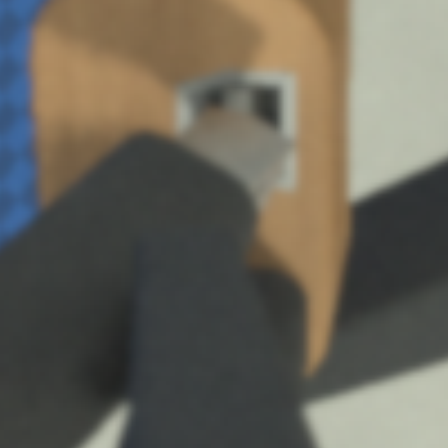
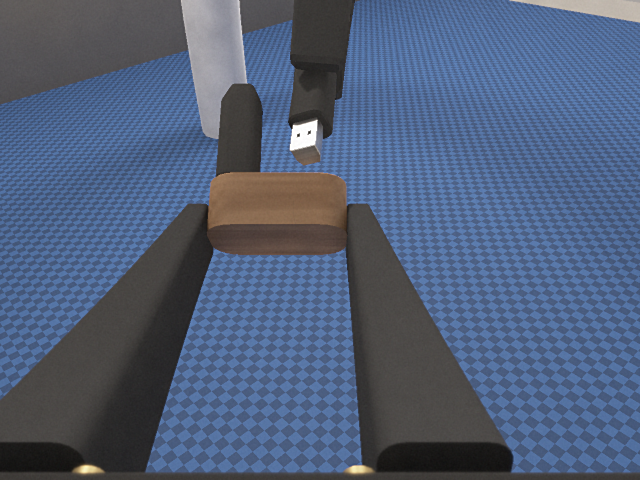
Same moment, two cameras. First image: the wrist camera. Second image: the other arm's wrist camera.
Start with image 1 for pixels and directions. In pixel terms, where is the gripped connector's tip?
[237, 157]
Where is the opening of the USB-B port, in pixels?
[236, 129]
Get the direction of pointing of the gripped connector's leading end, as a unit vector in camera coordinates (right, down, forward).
[0.38, -0.43, 0.82]
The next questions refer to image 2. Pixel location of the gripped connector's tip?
[307, 156]
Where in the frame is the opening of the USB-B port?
[300, 183]
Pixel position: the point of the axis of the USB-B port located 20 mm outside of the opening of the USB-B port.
[301, 125]
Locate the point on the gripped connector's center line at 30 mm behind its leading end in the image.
[314, 89]
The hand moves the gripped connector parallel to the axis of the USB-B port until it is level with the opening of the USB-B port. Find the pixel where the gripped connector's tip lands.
[306, 181]
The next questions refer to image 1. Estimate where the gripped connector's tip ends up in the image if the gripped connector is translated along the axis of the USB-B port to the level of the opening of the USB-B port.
[252, 109]
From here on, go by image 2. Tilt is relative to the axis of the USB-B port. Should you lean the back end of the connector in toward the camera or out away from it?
toward
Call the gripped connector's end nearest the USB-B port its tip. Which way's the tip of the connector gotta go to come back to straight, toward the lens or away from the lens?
Away
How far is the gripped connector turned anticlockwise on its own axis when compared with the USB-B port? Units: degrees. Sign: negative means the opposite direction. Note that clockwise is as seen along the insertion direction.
-23
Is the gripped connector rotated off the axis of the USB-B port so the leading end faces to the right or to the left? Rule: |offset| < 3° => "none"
Left
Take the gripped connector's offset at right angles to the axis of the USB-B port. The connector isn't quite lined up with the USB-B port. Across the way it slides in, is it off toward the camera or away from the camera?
toward
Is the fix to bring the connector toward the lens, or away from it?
Away from the lens, 1 mm.
